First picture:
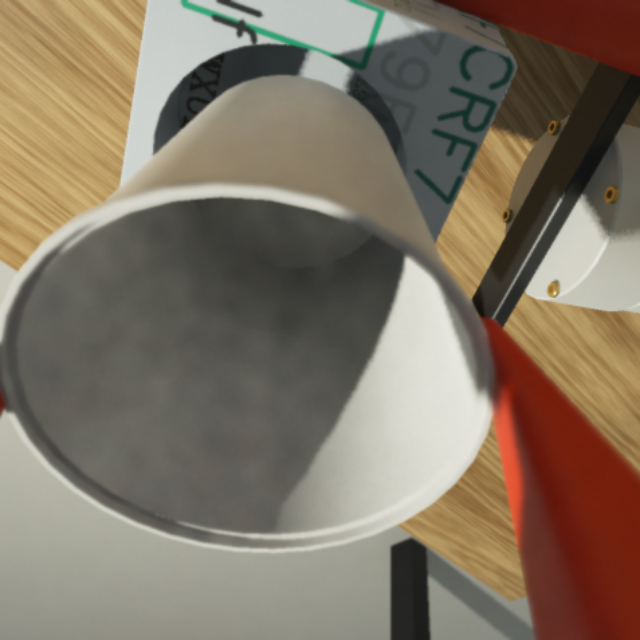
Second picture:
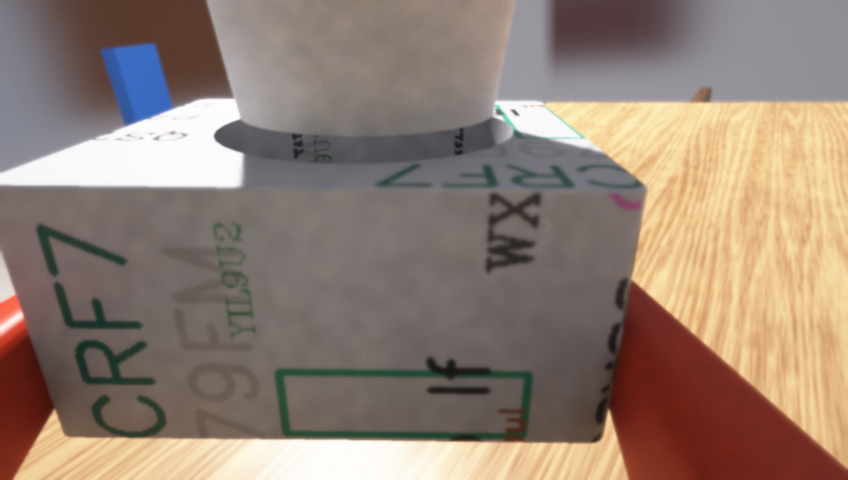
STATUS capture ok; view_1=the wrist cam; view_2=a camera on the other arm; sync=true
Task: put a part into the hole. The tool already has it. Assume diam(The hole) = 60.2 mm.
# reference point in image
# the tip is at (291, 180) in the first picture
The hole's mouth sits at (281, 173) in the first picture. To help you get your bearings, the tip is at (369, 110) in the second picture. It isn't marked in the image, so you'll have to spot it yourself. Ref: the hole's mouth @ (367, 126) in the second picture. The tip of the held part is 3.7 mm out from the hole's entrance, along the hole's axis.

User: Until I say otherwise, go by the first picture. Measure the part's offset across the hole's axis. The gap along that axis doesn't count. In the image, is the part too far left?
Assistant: No
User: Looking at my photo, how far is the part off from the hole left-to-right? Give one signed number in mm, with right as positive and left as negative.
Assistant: +3 mm
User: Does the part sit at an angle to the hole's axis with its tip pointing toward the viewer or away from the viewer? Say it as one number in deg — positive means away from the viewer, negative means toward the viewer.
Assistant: 0
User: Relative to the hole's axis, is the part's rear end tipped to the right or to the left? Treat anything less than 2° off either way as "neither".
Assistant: neither
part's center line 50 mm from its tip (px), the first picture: (269, 306)
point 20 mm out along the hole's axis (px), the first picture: (272, 214)
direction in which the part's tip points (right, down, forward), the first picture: [-0.02, -0.61, 0.79]
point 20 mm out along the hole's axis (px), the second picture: (363, 22)
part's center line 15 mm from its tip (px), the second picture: (366, 29)
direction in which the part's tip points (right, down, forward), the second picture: [0.00, 0.92, 0.39]
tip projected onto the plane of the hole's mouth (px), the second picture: (369, 128)
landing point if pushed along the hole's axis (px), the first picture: (292, 173)
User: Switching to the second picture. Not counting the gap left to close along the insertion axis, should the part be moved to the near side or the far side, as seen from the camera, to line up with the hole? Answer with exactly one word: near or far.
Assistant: far
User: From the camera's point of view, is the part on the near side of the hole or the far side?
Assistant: The near side.
